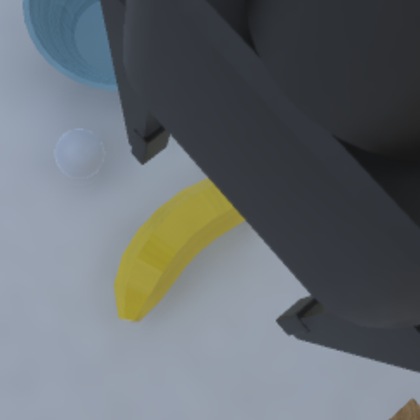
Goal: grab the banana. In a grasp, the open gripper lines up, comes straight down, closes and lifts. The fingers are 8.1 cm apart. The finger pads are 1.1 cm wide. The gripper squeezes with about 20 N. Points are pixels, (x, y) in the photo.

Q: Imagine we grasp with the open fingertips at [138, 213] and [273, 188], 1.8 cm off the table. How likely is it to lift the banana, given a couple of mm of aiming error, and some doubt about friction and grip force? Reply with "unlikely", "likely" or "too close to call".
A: unlikely
